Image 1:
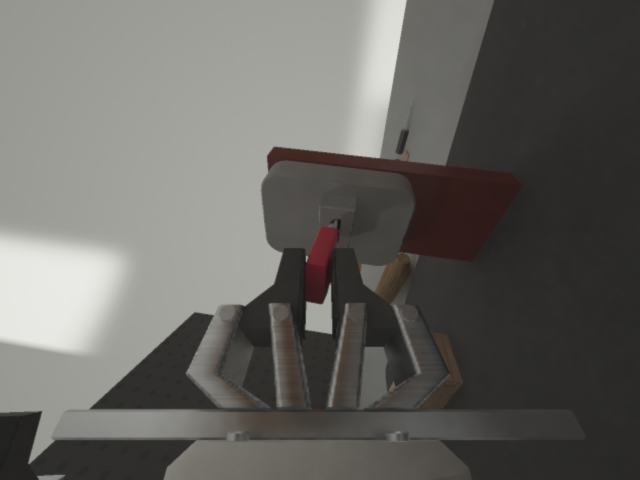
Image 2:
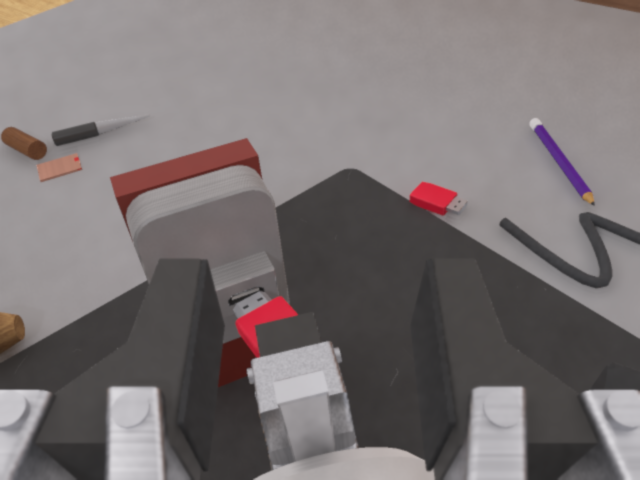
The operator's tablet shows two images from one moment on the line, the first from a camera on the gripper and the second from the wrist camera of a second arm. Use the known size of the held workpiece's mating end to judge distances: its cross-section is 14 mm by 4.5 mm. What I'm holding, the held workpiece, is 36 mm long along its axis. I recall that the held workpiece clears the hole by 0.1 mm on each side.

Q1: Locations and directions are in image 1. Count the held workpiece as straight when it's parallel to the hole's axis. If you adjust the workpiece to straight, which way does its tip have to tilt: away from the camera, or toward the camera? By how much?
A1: Toward the camera, 9 degrees

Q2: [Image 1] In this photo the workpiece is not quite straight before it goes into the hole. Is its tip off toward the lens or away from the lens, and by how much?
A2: Away from the lens, 9°

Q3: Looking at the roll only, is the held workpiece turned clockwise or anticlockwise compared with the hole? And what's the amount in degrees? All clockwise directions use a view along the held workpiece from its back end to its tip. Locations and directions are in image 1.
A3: anticlockwise, 3°
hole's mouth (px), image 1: (334, 230)
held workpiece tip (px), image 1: (331, 236)
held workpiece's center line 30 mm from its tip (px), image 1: (318, 275)
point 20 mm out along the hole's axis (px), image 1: (330, 259)
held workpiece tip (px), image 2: (249, 301)
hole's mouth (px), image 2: (246, 295)
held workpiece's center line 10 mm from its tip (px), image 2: (261, 315)
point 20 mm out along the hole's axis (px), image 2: (263, 331)
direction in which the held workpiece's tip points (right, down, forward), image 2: [-0.53, -0.48, 0.70]
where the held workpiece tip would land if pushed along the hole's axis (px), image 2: (245, 293)
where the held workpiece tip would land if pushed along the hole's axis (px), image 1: (332, 230)
